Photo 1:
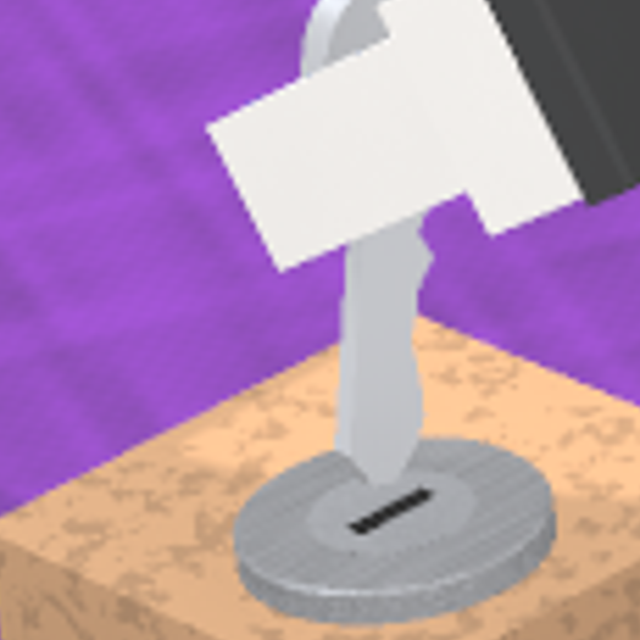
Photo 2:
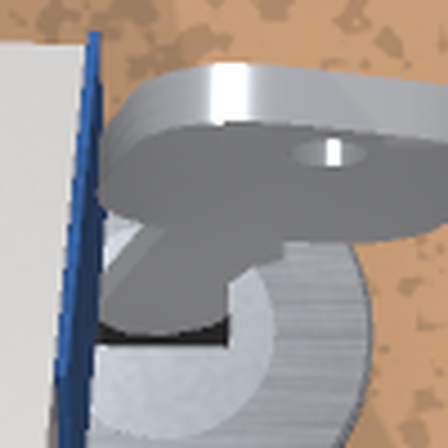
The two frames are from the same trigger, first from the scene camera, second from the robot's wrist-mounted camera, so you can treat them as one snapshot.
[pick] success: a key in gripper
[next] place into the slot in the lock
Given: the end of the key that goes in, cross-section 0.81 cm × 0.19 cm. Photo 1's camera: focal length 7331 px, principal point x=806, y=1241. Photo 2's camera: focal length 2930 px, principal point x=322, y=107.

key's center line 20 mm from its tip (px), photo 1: x=392, y=246
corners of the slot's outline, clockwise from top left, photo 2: x=97, y=311, x=230, y=314, x=229, y=348, x=96, y=346
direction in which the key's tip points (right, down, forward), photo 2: [-0.29, 0.31, 0.91]
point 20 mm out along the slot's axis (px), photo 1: x=359, y=295
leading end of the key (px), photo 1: x=377, y=480
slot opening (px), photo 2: x=163, y=330
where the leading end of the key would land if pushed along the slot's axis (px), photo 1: x=382, y=518
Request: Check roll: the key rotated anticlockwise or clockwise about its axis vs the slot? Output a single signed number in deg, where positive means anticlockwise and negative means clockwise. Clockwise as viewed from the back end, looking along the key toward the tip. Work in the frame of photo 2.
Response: 0
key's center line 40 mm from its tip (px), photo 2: x=331, y=121
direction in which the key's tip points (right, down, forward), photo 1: [-0.08, 0.91, 0.41]
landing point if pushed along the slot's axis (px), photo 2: x=144, y=333
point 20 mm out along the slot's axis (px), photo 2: x=157, y=241
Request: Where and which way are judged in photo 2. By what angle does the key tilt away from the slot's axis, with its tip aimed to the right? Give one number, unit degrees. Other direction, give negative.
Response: -15
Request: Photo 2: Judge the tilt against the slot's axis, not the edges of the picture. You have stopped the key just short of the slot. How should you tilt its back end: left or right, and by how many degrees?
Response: Left, 15°
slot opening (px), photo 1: x=391, y=511
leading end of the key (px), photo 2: x=143, y=319
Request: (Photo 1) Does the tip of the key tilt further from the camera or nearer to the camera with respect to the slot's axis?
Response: nearer
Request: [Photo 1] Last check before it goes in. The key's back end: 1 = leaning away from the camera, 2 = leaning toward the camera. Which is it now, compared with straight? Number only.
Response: 1
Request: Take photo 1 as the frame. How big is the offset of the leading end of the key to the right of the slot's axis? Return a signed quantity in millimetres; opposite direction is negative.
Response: -0.8
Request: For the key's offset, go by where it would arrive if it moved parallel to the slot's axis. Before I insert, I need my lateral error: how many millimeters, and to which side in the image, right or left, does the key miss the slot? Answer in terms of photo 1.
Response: 0.8 mm, left
